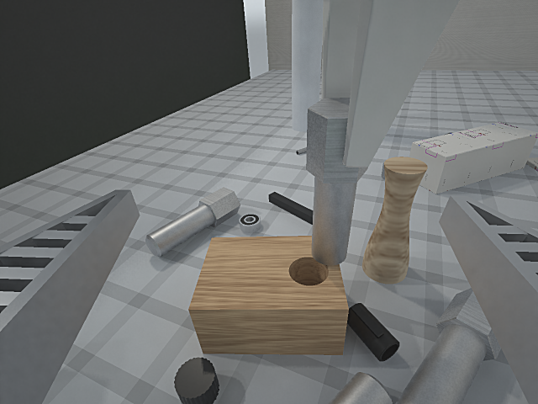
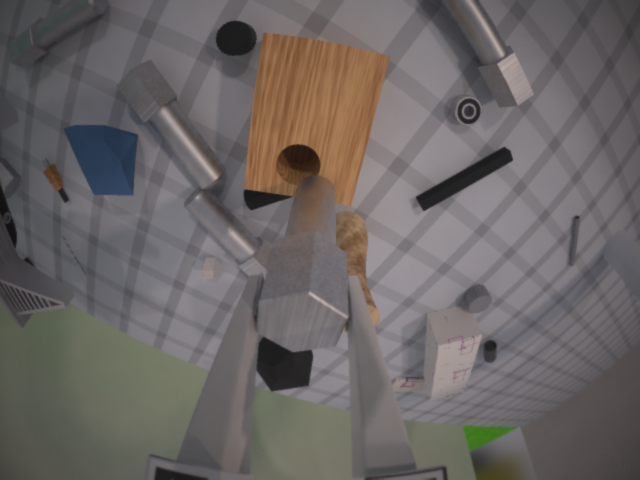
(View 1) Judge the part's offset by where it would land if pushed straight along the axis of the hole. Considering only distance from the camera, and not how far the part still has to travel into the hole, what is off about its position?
It is too far from the camera

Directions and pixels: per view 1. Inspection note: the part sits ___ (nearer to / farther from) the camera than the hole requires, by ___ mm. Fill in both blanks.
Farther from, 12.8 mm

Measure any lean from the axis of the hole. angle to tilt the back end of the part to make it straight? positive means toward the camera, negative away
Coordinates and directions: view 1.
-2.9°

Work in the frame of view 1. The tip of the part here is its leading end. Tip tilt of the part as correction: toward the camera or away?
As correction, the tip should be tilted 2.9° toward the camera.

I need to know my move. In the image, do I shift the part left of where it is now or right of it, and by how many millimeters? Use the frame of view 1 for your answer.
Left of it, 11.1 mm
